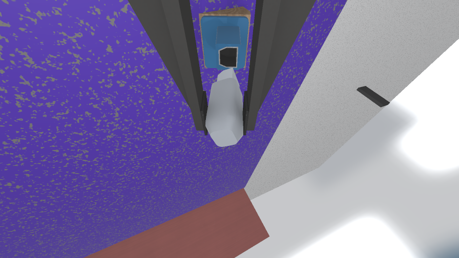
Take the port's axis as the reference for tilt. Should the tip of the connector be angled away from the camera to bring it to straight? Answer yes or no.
no
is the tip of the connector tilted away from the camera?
yes
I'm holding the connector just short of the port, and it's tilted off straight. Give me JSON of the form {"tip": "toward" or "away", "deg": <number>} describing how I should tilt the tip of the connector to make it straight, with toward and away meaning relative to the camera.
{"tip": "toward", "deg": 3.9}
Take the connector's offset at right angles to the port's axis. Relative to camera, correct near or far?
Near
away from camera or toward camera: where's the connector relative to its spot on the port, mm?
away from camera, 4.4 mm
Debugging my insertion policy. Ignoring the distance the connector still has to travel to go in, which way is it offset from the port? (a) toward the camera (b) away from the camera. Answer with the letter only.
b
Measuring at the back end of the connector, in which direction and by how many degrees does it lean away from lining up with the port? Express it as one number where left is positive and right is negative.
+2.1°
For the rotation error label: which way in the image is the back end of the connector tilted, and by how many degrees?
Left, 2.1°
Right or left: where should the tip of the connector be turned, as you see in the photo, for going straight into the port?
left
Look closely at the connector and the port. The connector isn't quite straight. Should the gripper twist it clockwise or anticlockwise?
clockwise
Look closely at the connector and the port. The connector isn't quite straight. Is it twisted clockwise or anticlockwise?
anticlockwise
